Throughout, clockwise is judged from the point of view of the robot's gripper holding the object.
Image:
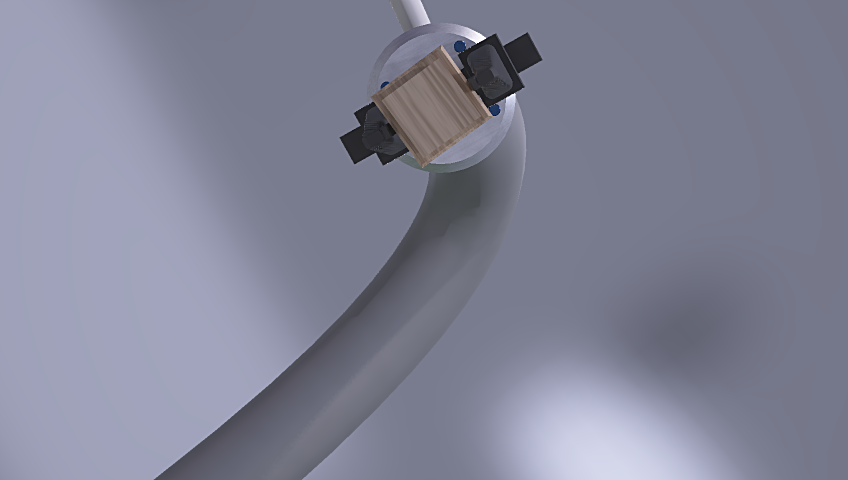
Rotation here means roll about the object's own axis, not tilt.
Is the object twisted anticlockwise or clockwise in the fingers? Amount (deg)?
clockwise, 7 degrees

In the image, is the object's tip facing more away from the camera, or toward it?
toward
